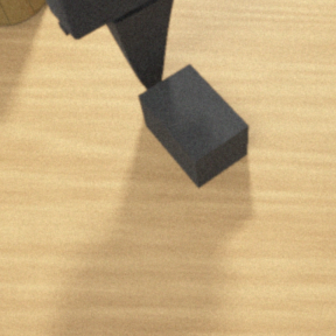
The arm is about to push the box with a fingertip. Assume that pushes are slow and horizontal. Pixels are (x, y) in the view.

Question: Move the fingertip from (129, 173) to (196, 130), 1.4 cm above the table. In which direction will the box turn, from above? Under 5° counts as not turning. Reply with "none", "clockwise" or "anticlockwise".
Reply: none
